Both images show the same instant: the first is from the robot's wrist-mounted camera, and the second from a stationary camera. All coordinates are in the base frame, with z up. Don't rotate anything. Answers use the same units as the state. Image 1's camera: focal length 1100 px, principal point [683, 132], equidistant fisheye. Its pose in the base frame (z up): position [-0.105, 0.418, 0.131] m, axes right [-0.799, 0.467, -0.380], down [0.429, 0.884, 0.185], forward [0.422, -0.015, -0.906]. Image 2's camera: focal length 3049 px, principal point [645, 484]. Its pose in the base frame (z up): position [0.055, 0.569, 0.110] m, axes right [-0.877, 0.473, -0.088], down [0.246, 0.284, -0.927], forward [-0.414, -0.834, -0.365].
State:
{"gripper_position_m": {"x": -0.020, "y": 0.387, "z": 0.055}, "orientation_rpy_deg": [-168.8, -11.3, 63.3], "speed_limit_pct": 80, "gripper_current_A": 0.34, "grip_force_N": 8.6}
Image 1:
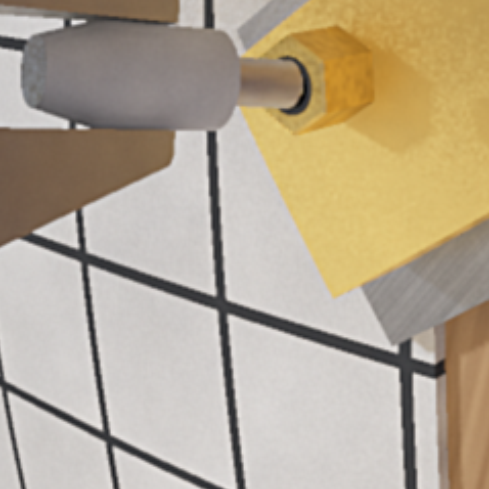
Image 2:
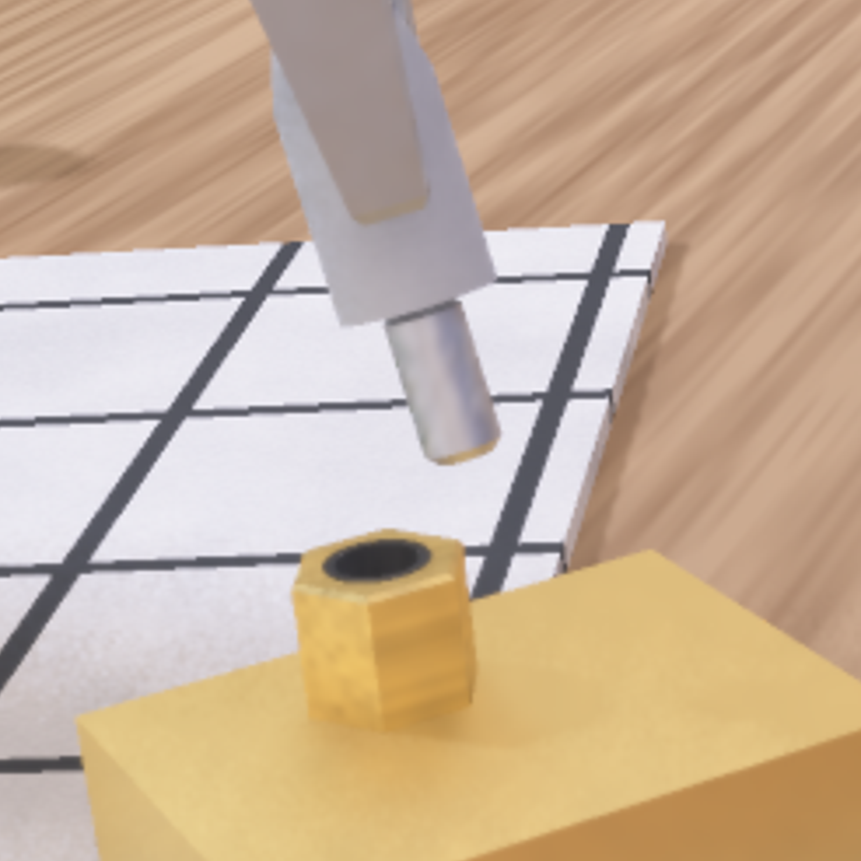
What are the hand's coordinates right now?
{"x": -0.020, "y": 0.387, "z": 0.055}
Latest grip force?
8.6 N
